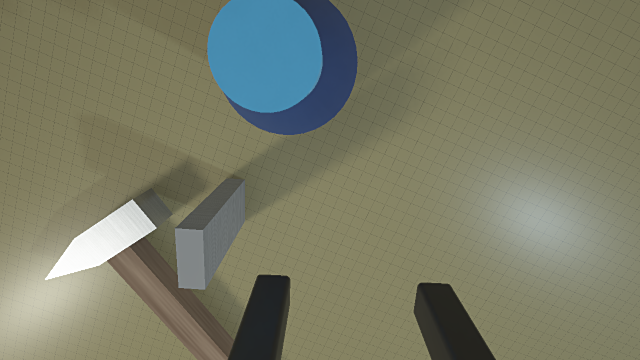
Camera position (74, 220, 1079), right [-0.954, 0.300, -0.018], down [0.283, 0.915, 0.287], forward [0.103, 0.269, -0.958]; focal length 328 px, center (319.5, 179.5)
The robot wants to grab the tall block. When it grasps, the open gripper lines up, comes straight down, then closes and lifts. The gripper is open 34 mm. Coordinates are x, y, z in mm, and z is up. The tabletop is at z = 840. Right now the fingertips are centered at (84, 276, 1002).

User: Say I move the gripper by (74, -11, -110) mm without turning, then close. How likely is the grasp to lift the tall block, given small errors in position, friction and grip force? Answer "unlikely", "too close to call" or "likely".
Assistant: too close to call

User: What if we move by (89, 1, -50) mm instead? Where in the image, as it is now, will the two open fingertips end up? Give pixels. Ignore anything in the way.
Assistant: (116, 272) and (191, 276)

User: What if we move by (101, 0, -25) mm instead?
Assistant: (44, 317) and (134, 322)

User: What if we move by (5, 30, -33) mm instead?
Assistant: (312, 306) and (398, 311)

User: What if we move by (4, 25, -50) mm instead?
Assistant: (312, 271) and (389, 275)

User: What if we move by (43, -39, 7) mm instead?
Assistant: (57, 217) and (202, 225)

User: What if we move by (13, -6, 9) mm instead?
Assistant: (228, 308) and (365, 315)
